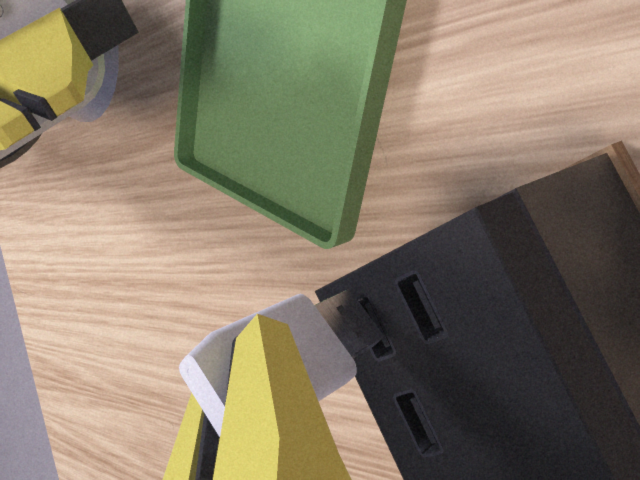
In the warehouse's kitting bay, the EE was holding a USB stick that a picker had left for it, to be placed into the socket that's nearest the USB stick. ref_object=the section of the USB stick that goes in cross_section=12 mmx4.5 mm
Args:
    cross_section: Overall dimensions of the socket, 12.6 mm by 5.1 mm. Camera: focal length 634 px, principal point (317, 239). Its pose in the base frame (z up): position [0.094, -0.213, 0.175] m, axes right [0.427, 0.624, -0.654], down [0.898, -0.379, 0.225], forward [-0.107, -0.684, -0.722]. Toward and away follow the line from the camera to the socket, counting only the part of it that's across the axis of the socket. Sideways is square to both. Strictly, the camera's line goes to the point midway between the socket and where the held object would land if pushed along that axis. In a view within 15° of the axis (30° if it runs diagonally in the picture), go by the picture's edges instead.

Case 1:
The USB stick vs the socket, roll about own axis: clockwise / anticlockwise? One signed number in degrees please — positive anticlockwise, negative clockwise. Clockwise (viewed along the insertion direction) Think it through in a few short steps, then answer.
Across its leading end, its midline runs from (343, 294) to (378, 341)
Matched to the socket, that would run from (348, 290) to (374, 344)
So it's rolled about 15° anticlockwise
Answer: 15
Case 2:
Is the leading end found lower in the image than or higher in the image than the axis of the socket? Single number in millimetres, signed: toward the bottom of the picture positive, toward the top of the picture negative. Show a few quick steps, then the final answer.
Leading end at (361, 317), socket at (372, 327)
Gap along the axis ≈ 1.6 mm
Pushed straight in, it lands at (365, 315)
Its miss has a component of 14.0 px toward the top of the picture
Scale that way ≈ 4.95 px/mm
Offset = 14.0 / 4.95 = 2.8 mm
Answer: -2.8
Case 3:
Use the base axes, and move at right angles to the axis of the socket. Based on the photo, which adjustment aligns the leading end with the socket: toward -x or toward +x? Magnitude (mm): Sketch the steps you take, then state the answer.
Move toward the bottom of the picture ≈ 2.8 mm, along [1.00, 0.06, 0.00]
Move away from the viewer ≈ 0.1 mm, along [0.06, -1.00, 0.00]
x: 2.8 × 1.0 + 0.1 × 0.06 = 2.8 mm
Answer: +x, 2.8 mm
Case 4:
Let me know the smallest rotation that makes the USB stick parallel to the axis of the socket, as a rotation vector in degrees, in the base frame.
[0, -1, 0]
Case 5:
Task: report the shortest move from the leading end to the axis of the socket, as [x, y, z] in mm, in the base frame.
[2.8, 0.1, 0.0]
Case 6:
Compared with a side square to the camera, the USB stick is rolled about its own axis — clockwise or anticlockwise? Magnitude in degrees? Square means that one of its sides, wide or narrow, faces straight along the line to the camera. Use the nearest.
Anticlockwise, 11°
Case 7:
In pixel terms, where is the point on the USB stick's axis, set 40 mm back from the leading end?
(208, 399)
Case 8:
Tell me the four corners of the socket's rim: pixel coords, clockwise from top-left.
(350, 303), (367, 295), (394, 352), (376, 359)
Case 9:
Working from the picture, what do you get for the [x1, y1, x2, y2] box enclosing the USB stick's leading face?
[338, 288, 385, 347]
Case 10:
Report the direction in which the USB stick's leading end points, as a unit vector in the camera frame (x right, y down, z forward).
[0.65, -0.23, 0.72]
